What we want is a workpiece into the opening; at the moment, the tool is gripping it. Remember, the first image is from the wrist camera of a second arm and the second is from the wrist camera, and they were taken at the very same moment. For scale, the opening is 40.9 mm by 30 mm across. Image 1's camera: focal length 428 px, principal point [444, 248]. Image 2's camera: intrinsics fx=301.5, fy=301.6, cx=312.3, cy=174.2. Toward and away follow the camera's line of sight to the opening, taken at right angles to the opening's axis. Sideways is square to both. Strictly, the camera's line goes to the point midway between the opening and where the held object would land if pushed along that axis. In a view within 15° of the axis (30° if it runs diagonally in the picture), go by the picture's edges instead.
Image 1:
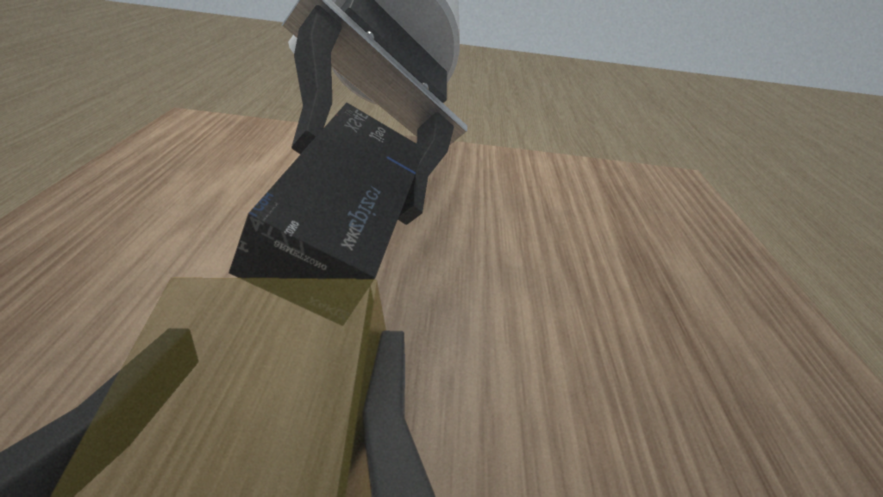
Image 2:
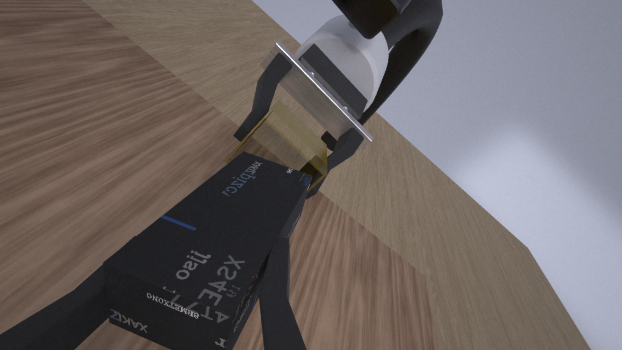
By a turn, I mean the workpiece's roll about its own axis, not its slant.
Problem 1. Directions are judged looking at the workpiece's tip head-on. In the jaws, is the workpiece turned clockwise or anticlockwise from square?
anticlockwise
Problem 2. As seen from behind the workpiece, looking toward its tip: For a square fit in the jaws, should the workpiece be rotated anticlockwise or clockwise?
anticlockwise
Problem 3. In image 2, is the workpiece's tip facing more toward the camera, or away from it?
away
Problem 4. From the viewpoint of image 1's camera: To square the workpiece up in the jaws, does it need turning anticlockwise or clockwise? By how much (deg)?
clockwise, 16°
